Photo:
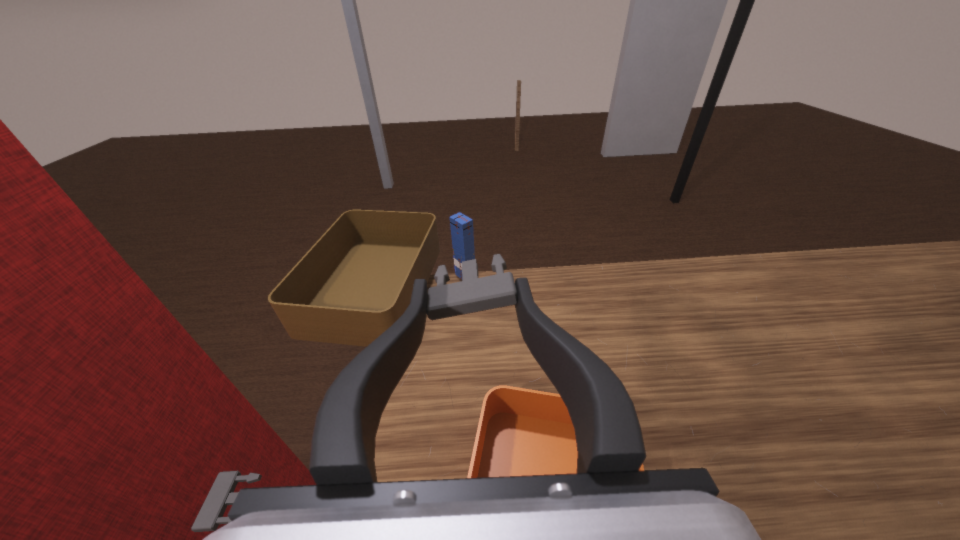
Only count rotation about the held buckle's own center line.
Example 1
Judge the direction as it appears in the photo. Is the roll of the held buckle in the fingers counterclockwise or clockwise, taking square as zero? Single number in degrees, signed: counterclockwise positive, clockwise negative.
13
